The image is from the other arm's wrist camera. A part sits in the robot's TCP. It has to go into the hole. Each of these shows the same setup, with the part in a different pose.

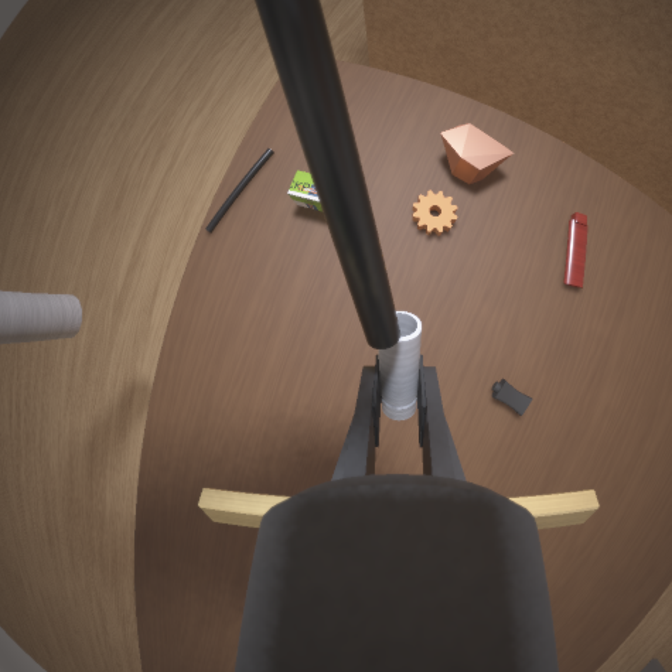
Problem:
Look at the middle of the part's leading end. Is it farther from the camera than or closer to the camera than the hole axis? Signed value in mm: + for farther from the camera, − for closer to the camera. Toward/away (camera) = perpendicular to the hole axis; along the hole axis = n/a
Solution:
-5.6
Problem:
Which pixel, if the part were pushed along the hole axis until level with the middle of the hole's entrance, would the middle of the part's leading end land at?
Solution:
(383, 338)
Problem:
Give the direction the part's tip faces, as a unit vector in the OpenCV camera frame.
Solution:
[0.17, 0.57, 0.81]

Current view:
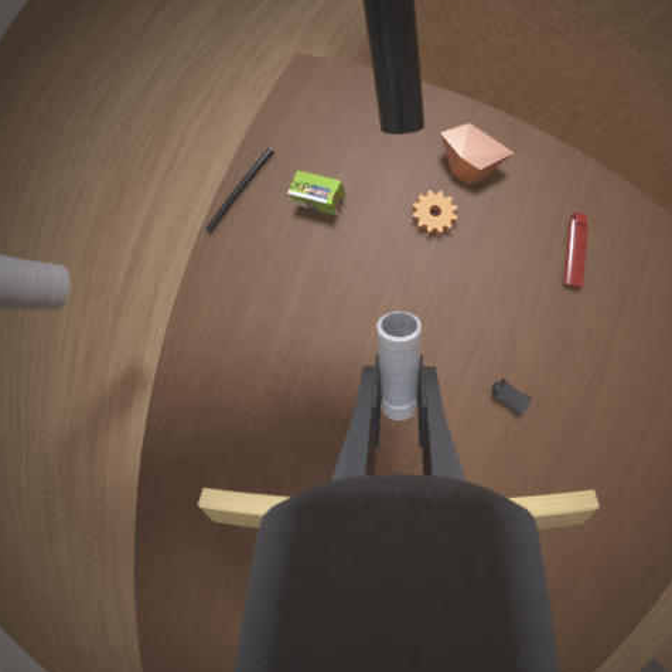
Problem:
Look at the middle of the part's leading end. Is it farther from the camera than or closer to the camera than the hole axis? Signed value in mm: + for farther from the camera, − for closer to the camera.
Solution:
+6.4
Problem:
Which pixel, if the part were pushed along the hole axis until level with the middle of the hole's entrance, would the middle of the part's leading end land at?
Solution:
(402, 310)
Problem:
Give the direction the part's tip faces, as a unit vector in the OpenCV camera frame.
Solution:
[0.10, 0.55, 0.83]

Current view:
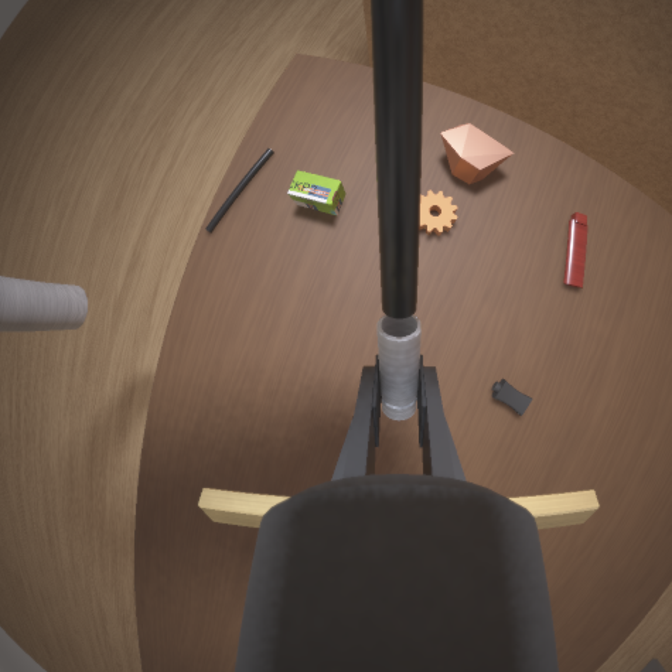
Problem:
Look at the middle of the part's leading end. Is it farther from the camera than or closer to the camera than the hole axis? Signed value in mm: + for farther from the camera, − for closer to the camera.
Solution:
0.0
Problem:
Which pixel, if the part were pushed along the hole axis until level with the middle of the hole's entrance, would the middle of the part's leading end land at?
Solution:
(399, 324)
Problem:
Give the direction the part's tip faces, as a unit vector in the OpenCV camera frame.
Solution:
[0.01, 0.65, 0.76]

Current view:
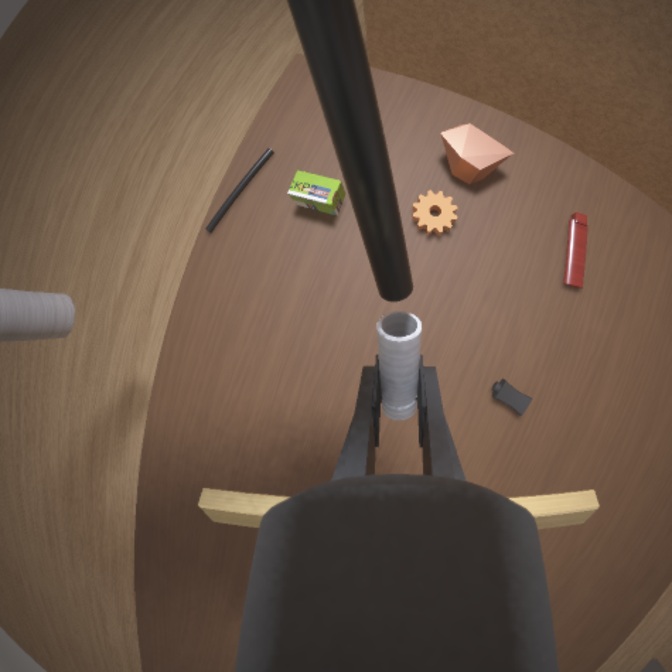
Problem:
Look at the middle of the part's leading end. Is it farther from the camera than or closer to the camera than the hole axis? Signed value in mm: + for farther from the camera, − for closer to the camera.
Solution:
+2.3
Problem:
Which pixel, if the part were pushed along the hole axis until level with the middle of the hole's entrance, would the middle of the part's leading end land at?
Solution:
(396, 319)
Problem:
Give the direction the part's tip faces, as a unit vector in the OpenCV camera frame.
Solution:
[0.16, 0.44, 0.88]
